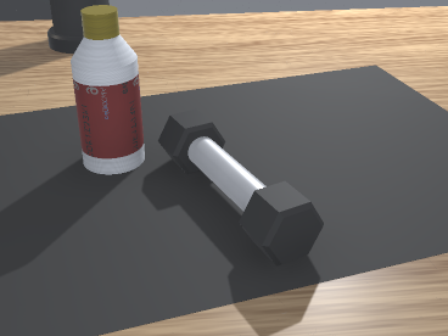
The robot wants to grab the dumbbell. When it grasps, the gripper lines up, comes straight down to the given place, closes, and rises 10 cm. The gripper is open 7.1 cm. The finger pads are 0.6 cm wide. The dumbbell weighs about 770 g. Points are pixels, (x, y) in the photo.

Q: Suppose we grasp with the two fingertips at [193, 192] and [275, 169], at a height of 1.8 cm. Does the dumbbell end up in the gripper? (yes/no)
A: yes
